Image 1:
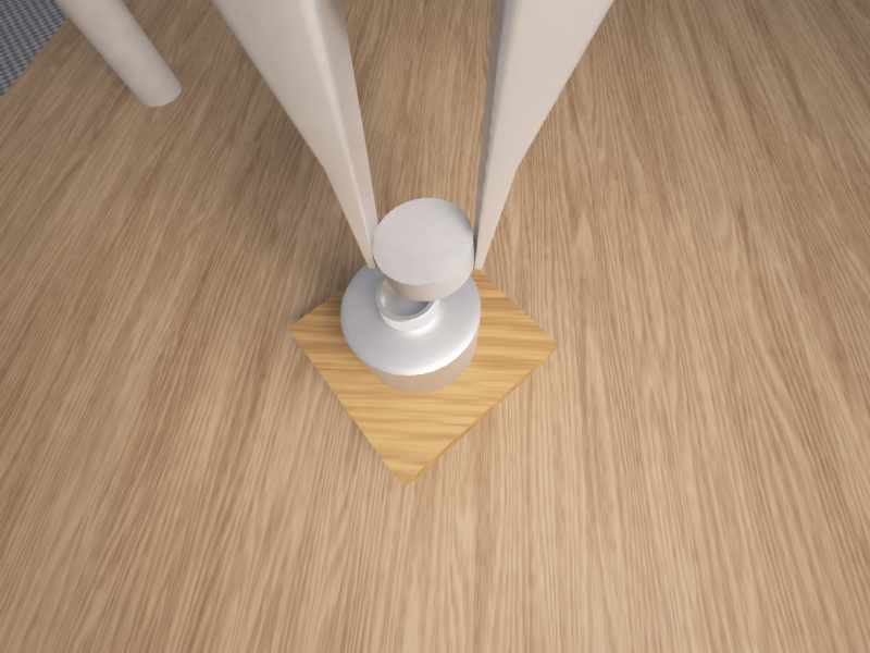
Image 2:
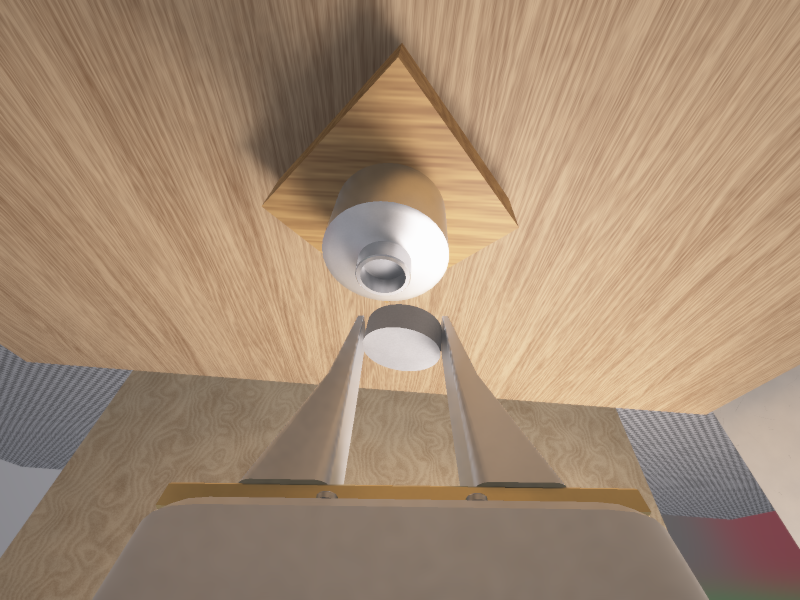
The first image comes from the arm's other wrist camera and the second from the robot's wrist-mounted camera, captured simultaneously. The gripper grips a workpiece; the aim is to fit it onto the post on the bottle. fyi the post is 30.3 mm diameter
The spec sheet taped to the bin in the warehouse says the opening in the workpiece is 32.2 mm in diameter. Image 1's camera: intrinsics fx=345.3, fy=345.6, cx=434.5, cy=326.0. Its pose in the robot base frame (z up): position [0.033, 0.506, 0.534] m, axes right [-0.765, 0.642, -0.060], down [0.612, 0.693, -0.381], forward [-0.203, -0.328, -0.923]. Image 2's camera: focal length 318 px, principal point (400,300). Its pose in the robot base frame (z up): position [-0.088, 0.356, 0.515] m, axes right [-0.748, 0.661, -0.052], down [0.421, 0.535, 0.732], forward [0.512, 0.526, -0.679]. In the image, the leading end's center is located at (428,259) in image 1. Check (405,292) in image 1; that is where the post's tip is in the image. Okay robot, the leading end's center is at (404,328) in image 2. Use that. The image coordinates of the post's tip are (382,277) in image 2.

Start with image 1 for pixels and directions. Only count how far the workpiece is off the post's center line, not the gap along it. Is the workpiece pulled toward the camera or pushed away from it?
pulled

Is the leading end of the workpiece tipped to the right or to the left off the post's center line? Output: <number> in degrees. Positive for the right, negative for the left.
5.3

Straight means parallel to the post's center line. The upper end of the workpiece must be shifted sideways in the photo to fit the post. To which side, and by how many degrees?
Right, 5.3°

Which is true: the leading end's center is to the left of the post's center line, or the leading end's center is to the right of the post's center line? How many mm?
12.0 mm right
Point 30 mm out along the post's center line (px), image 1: (395,255)
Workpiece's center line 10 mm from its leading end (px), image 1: (423,244)
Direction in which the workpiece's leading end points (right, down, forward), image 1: [0.15, 0.36, 0.92]
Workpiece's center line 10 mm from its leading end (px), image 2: (401,345)
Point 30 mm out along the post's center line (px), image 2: (377,320)
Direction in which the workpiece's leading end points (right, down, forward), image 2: [0.14, -0.74, 0.65]
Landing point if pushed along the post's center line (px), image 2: (407,281)
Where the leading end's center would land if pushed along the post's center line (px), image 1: (433,297)
